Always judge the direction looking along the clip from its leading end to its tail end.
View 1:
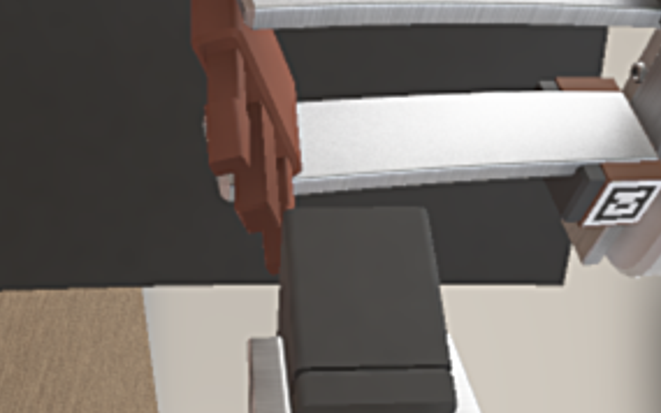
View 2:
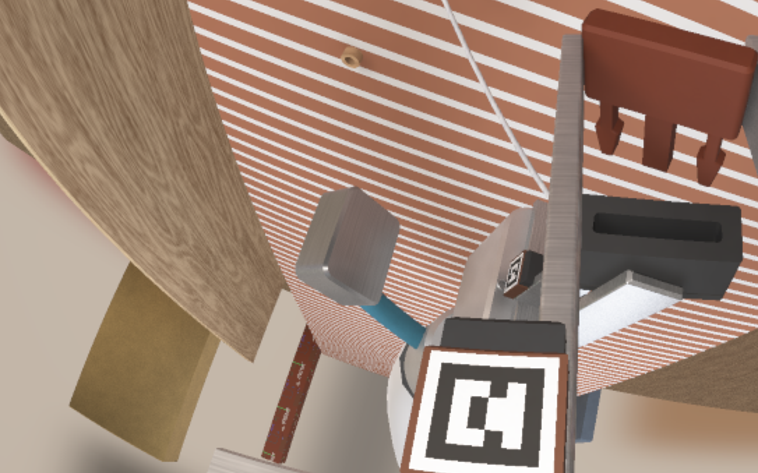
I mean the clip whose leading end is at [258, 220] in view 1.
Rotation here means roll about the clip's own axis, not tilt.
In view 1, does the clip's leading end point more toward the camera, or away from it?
Toward
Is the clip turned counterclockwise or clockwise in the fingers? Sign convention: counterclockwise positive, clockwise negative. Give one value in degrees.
24
